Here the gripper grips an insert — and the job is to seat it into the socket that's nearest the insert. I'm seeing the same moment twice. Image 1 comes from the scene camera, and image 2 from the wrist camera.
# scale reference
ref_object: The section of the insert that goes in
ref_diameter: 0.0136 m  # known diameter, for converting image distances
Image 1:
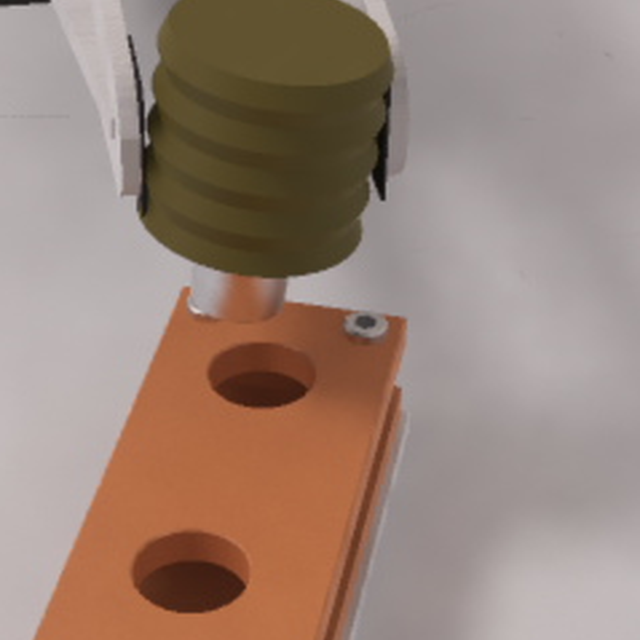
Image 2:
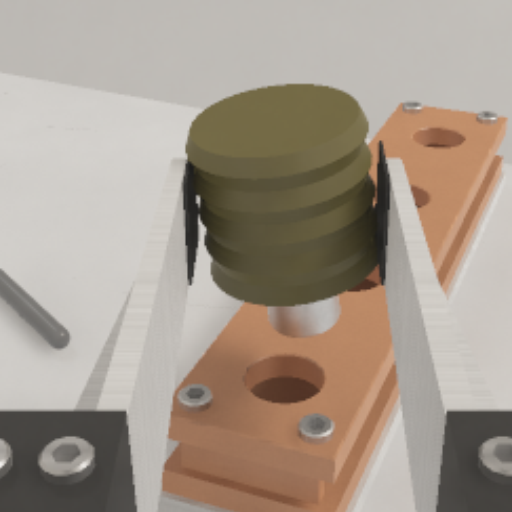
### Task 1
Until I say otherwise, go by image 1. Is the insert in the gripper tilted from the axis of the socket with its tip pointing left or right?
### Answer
Left
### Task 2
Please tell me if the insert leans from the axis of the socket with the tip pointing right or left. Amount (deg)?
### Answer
Left, 7°
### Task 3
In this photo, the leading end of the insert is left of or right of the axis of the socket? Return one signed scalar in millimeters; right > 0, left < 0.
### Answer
-3.8
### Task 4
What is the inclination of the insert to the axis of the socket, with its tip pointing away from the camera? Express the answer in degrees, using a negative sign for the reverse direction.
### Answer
-3
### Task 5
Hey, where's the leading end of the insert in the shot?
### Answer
[236, 297]
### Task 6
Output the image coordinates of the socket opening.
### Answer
[261, 373]
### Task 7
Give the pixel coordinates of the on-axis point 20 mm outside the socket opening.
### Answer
[263, 261]
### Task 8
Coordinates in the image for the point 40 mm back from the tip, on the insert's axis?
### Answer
[277, 42]
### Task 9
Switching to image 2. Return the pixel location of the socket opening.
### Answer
[284, 377]
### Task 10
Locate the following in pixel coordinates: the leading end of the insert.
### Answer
[305, 316]
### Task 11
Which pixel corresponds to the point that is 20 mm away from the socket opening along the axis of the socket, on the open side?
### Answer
[284, 291]
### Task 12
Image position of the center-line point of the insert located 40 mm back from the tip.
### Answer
[275, 126]
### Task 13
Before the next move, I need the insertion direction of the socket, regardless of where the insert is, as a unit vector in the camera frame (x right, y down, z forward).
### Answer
[0.00, 0.88, 0.47]
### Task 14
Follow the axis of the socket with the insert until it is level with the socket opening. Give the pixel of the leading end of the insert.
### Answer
[304, 377]
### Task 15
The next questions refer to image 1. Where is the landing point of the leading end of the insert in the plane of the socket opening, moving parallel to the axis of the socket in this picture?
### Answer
[235, 376]
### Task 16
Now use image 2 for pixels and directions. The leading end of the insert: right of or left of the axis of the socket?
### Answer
Right
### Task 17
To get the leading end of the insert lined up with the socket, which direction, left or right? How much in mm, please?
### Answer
Left, 3.8 mm
